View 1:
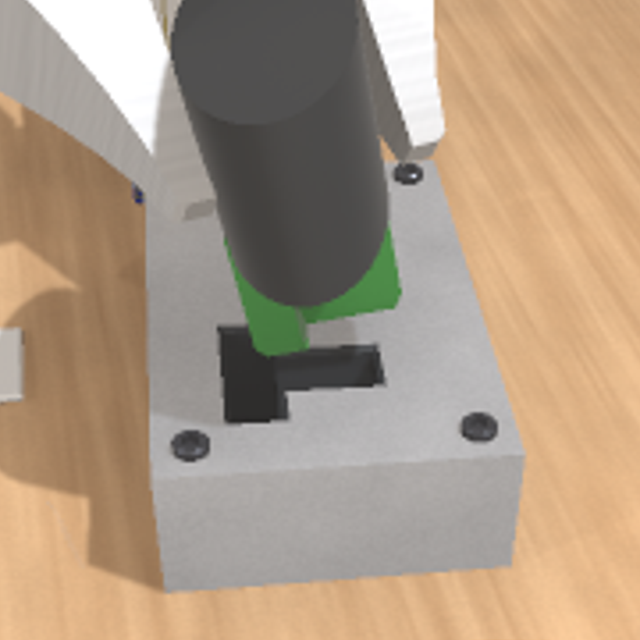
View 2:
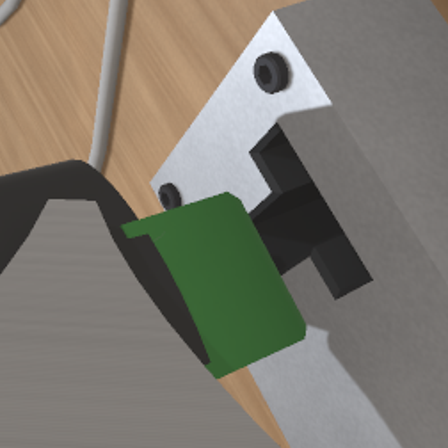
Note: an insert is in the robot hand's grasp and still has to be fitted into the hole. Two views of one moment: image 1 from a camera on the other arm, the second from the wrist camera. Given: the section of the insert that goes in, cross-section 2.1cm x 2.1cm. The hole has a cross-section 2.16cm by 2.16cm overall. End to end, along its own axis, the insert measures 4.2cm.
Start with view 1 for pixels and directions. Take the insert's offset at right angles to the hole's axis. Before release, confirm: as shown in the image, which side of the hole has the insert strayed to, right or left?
Right
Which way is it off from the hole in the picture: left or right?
Right
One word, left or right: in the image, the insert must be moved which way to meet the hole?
left
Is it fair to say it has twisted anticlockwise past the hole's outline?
No
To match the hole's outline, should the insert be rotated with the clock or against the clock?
against
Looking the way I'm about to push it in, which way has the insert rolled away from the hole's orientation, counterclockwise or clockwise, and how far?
Clockwise, 3°.
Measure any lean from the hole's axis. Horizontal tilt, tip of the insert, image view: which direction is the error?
Right
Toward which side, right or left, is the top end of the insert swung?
left
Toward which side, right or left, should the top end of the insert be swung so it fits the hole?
right
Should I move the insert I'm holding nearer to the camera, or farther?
I should move it nearer.
